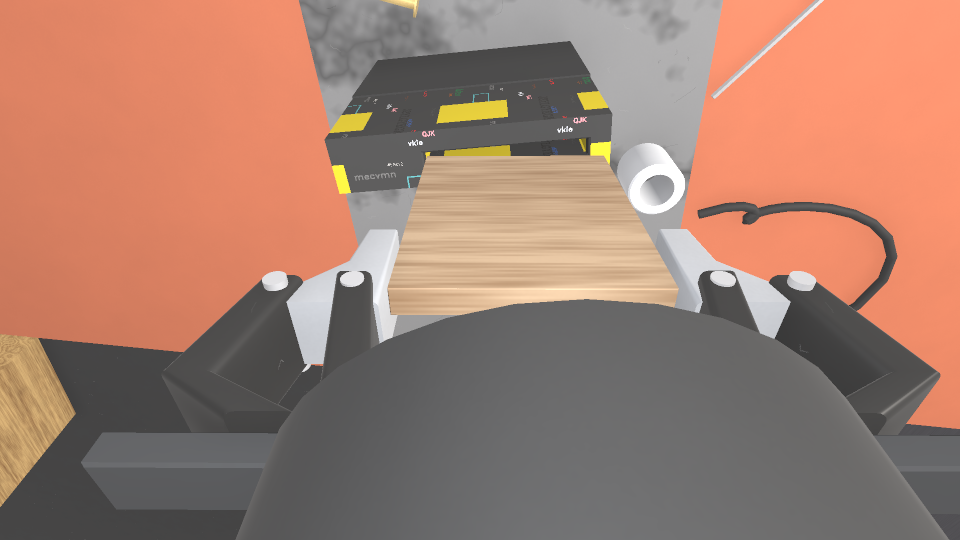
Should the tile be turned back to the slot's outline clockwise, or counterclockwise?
counterclockwise
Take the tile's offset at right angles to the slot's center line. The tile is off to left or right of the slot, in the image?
Right
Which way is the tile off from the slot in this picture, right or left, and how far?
Right, 3.0 mm
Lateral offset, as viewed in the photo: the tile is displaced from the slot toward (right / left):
Right
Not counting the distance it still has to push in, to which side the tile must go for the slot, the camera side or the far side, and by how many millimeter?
To the far side, 2.0 mm.
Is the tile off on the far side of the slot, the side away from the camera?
No
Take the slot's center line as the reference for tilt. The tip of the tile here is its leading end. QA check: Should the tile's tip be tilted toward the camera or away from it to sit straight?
The tip should be tilted 4° toward the camera.
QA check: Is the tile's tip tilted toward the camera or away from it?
The tip is tilted 4° away from the camera.
